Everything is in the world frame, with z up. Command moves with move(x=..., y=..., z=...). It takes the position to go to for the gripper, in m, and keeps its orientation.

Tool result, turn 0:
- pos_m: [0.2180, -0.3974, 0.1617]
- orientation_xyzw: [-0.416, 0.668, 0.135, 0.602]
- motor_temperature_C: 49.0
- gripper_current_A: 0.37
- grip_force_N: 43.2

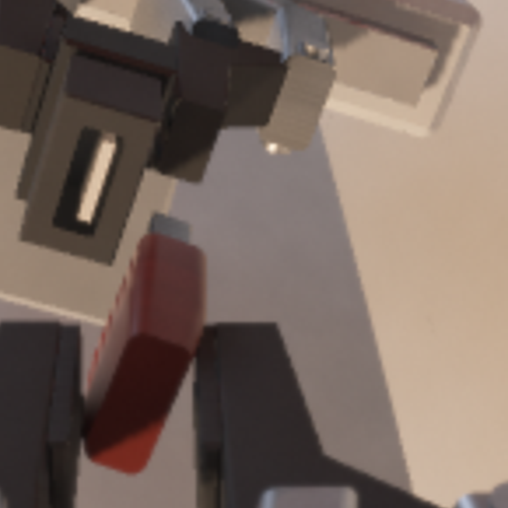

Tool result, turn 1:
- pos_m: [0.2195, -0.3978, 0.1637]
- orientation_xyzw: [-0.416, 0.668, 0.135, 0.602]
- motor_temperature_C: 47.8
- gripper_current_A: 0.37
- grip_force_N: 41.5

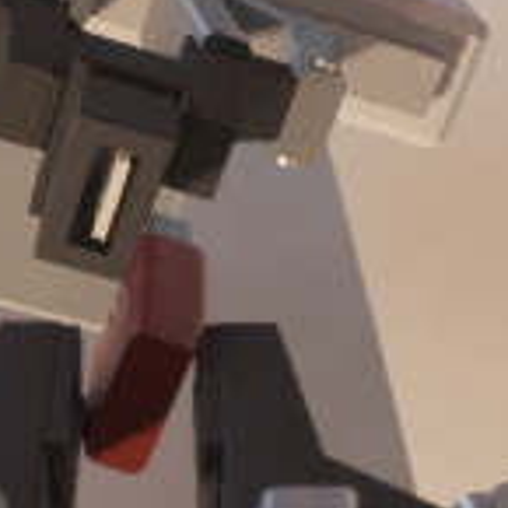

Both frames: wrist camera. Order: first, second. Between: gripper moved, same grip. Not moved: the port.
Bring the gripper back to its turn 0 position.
move(x=0.2180, y=-0.3974, z=0.1617)
